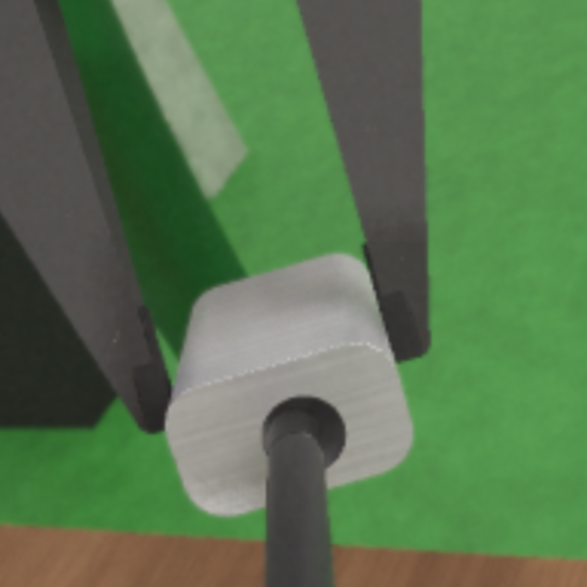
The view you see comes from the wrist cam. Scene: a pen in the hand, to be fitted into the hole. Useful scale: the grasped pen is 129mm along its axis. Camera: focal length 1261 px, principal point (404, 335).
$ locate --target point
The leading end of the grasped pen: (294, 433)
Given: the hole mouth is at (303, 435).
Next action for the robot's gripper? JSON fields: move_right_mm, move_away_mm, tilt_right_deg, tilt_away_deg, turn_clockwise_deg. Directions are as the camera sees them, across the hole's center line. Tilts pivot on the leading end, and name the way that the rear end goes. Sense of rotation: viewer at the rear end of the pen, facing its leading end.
{"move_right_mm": 1.6, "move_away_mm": 0.6, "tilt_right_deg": 0, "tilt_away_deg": 0, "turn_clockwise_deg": 0}

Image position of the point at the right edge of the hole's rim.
(346, 433)

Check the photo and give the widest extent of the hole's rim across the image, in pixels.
85

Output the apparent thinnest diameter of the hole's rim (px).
79

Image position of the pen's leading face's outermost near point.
(294, 413)

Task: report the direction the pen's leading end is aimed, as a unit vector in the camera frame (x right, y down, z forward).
[-0.09, -0.28, 0.95]
